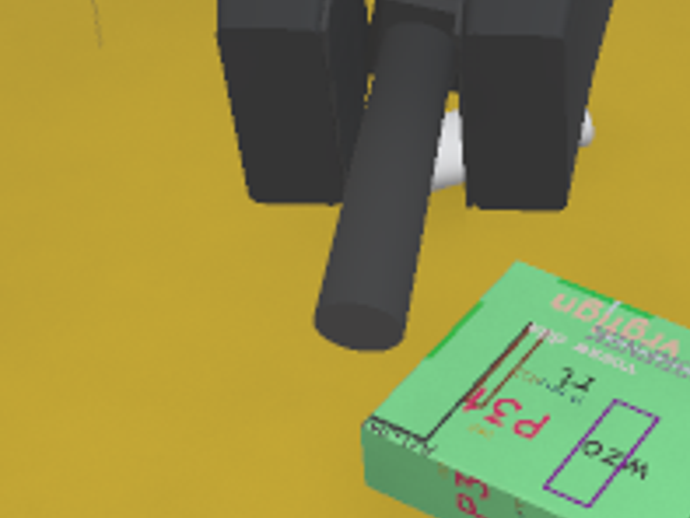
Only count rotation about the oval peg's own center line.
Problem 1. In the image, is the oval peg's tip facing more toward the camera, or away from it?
toward
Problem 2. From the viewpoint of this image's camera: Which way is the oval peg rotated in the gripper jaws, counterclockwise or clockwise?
clockwise
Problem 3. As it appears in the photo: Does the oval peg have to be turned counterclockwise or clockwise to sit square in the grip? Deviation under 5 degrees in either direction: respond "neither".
counterclockwise
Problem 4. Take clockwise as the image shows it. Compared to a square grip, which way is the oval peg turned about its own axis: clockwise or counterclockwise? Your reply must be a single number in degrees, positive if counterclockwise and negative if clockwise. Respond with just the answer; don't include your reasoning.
-12
